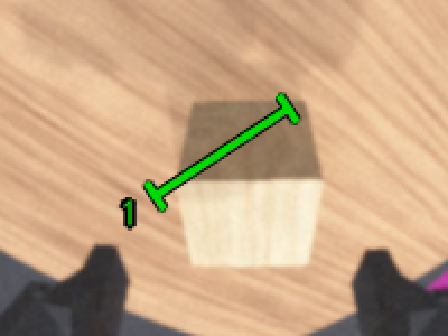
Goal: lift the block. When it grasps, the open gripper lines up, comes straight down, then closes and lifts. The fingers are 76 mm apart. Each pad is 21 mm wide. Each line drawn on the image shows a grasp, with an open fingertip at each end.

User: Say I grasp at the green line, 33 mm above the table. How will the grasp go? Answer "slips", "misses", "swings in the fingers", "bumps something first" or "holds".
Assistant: slips
